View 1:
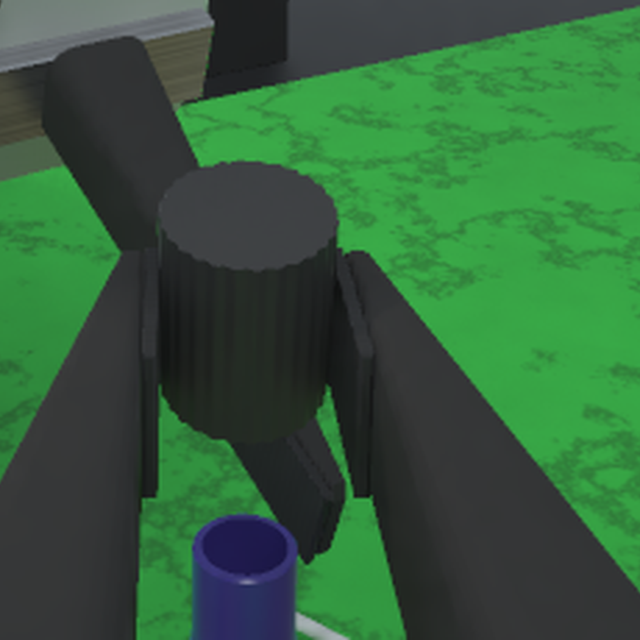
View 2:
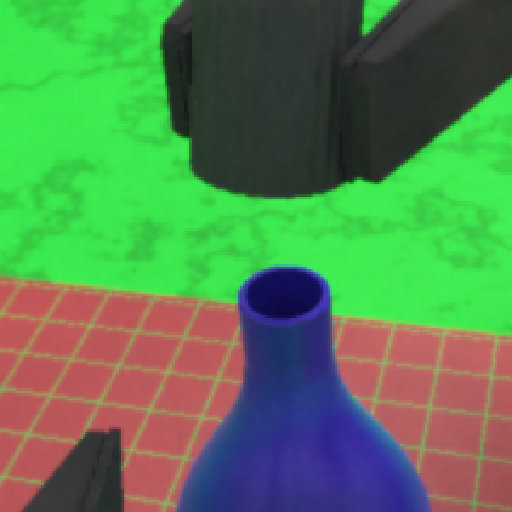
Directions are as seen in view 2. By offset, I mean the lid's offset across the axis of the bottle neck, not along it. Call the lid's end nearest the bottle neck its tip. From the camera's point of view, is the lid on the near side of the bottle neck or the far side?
The near side.
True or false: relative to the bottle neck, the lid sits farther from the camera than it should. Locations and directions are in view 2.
False
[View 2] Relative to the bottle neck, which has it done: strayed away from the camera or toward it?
toward
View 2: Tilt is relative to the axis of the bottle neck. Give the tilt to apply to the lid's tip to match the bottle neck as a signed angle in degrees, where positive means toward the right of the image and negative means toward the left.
+7°
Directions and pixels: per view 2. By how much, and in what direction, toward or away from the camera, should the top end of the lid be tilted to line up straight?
12° toward the camera
